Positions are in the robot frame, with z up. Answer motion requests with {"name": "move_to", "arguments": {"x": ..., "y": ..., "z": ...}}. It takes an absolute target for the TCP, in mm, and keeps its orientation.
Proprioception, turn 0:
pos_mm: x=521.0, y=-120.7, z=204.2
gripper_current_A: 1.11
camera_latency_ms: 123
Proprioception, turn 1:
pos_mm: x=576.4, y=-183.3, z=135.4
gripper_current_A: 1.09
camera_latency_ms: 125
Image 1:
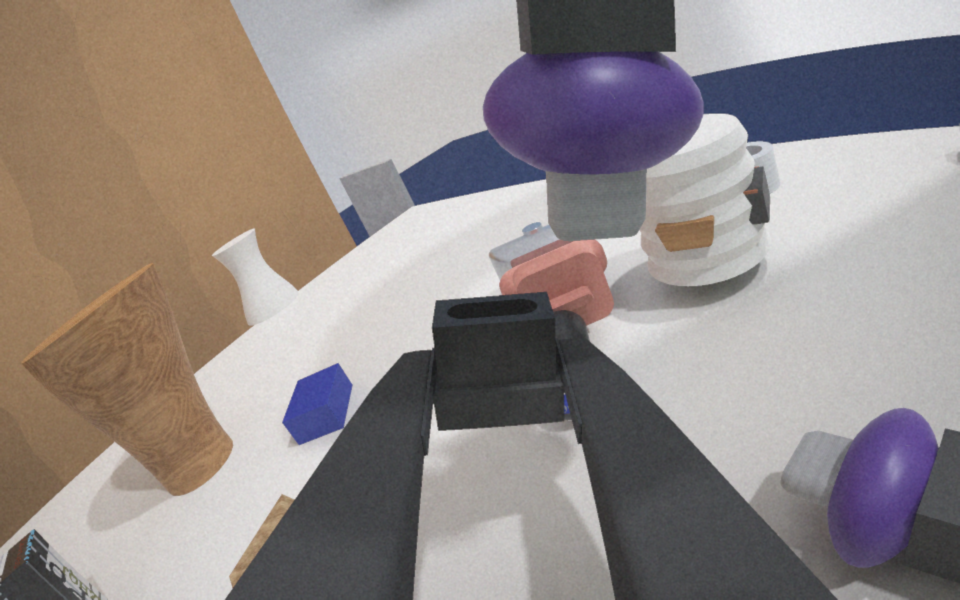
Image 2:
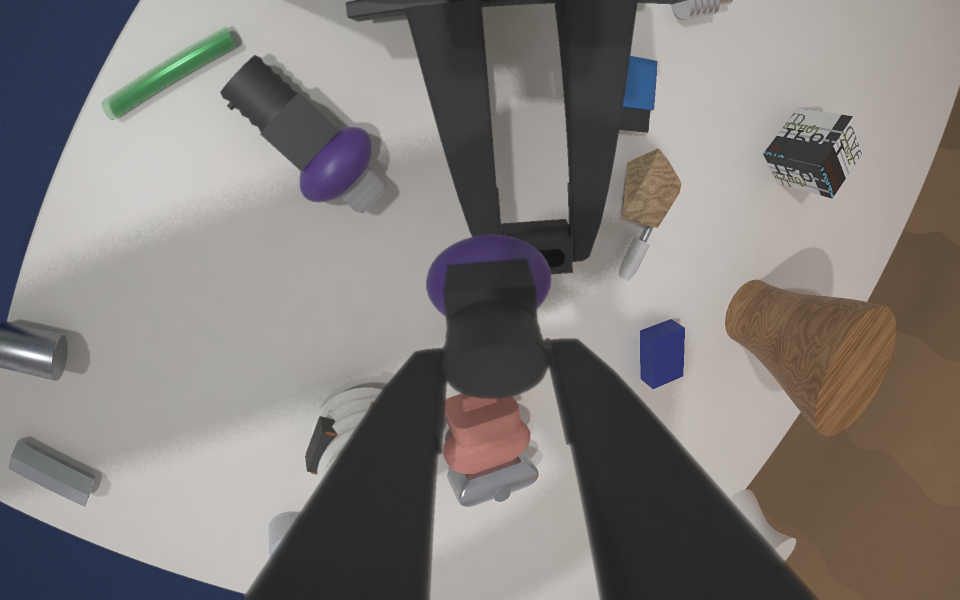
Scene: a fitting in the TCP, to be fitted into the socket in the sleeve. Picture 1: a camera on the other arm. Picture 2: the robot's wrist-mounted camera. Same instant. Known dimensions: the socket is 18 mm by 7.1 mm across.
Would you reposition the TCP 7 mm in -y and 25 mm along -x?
{"name": "move_to", "arguments": {"x": 551.4, "y": -190.3, "z": 135.4}}
